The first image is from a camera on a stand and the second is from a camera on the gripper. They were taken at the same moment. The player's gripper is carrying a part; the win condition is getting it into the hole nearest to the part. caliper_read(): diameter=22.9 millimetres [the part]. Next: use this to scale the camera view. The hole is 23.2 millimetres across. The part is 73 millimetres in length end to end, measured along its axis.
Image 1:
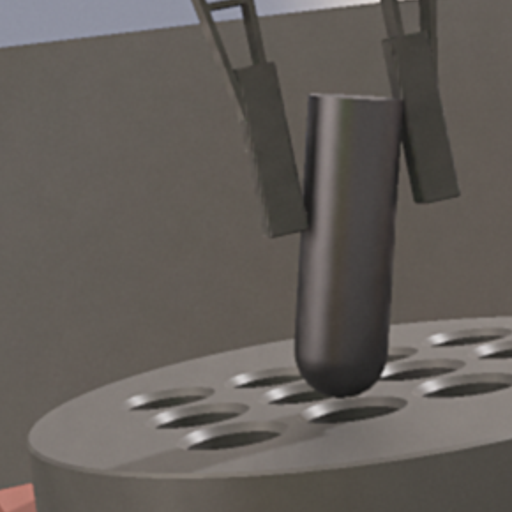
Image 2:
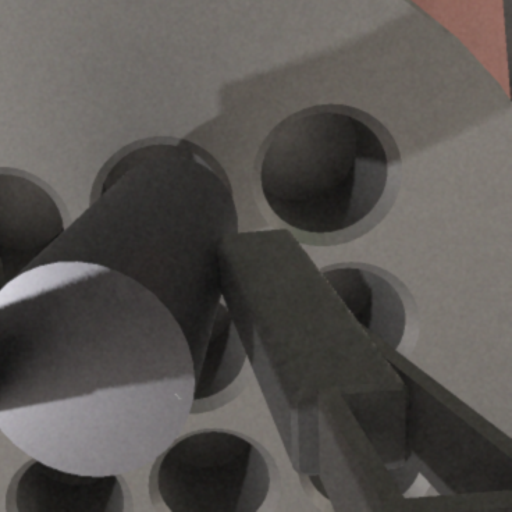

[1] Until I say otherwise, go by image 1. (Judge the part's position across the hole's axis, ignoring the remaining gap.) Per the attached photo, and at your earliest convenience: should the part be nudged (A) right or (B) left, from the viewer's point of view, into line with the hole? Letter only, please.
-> A
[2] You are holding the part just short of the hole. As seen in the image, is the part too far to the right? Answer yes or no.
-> No
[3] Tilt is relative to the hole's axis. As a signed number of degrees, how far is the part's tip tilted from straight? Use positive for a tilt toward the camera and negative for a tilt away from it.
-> -2°
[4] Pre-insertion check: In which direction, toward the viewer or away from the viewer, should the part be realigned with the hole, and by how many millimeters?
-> Away from the viewer, 1 mm
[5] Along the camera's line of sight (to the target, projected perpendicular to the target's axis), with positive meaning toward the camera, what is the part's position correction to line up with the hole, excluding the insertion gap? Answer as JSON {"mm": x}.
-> {"mm": -1}
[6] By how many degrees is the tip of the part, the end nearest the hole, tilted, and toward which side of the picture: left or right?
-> 12° to the left
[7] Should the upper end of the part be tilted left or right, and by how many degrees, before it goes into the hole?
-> Left, 12 degrees
